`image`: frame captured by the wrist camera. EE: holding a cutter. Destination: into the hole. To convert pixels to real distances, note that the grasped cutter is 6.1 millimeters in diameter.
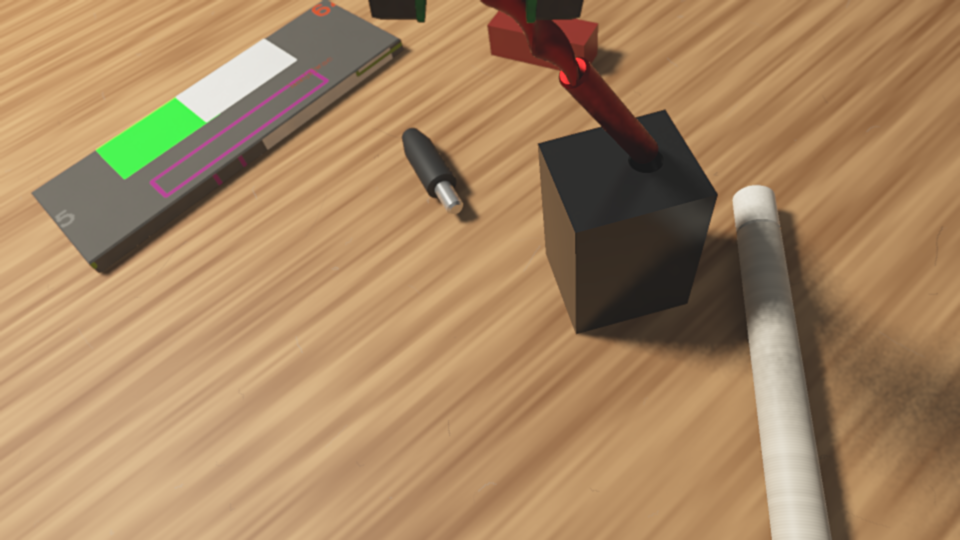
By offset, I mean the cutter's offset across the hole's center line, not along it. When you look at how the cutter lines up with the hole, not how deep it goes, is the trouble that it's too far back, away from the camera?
Yes

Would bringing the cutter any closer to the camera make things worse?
No

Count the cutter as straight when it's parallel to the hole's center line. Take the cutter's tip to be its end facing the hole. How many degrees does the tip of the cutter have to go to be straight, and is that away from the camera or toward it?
22.2°, toward the camera

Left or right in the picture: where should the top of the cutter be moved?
Right
